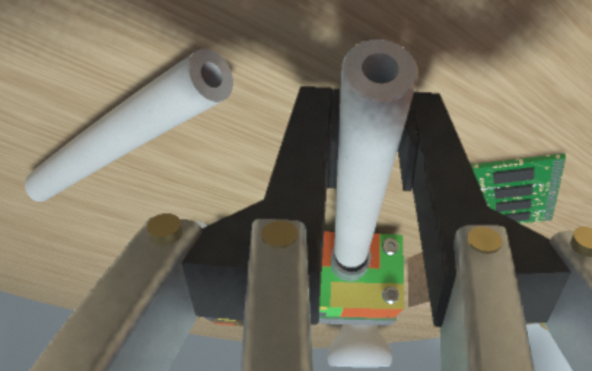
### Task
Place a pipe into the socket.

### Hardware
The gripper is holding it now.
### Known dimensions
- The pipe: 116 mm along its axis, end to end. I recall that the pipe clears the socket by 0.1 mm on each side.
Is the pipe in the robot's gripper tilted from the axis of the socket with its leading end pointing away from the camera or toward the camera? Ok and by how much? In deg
Away, 1.7°
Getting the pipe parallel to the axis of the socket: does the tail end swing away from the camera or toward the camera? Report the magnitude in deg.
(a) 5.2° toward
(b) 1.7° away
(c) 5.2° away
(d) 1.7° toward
b
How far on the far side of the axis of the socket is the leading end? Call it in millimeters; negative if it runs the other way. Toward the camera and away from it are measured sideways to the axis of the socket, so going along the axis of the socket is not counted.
0.6
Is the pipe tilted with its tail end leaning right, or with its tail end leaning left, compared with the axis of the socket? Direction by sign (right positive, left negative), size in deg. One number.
-1.8
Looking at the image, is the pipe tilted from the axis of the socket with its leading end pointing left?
No
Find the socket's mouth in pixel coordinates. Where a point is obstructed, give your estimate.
[351, 256]
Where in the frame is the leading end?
[351, 250]
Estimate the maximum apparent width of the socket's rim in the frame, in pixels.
33 px
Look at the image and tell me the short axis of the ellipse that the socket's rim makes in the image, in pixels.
31 px
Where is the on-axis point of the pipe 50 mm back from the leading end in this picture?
[358, 206]
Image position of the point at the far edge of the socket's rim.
[356, 240]
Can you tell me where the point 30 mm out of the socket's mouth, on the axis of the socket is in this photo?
[358, 232]
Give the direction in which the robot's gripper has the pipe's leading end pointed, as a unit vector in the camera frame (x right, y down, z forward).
[-0.07, 0.46, 0.89]
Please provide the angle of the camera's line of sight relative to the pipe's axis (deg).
14.4°
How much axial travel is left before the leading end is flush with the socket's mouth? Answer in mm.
4.5 mm
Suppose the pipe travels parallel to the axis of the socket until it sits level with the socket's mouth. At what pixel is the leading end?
[350, 253]
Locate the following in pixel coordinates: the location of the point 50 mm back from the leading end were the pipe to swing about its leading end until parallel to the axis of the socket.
[365, 203]
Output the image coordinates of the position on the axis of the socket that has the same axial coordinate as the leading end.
[352, 252]
